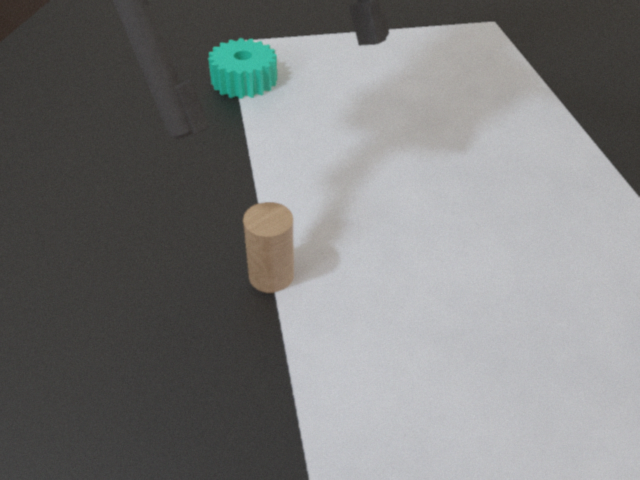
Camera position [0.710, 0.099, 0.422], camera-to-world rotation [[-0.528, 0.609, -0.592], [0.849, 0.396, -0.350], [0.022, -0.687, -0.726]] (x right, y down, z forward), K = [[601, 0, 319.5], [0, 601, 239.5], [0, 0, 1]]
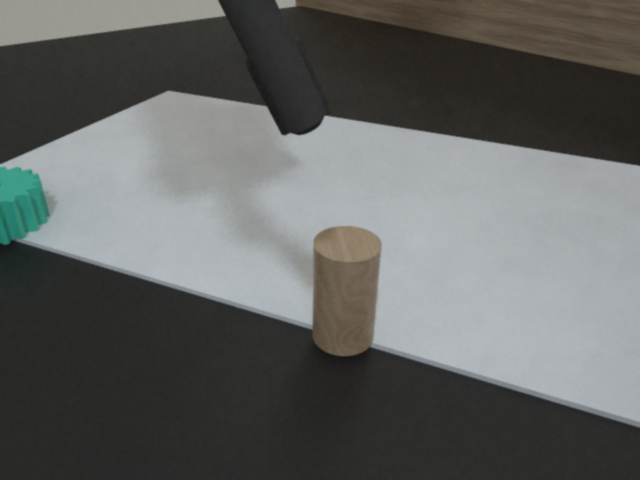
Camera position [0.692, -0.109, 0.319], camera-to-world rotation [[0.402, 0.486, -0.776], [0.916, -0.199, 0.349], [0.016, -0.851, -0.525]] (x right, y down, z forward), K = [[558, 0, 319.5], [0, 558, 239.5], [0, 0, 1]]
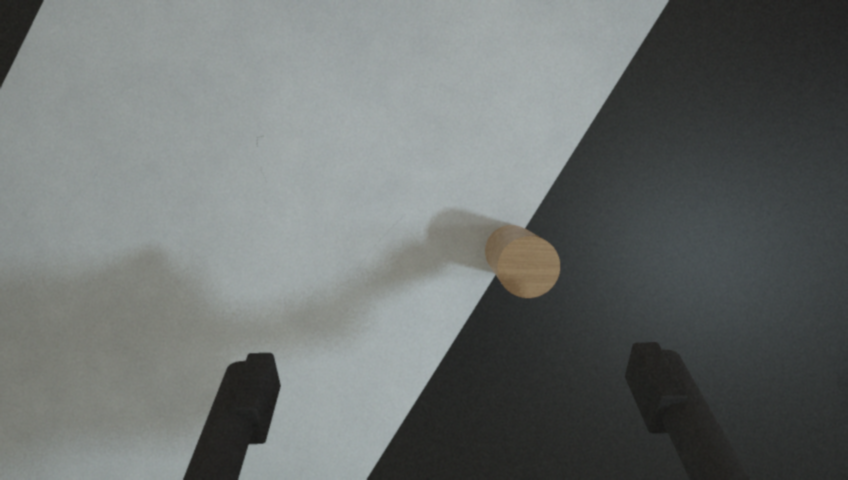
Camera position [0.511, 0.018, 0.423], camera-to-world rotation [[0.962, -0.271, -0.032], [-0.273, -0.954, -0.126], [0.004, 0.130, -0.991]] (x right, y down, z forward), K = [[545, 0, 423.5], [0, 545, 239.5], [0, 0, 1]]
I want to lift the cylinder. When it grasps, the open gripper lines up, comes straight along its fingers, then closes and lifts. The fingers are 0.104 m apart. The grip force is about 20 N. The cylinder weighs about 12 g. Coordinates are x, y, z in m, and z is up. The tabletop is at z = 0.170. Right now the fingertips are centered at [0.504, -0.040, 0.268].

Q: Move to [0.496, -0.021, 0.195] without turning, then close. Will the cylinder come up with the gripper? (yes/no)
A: no

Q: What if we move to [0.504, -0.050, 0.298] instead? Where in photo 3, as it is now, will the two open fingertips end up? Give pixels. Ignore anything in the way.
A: [257, 451] and [683, 439]
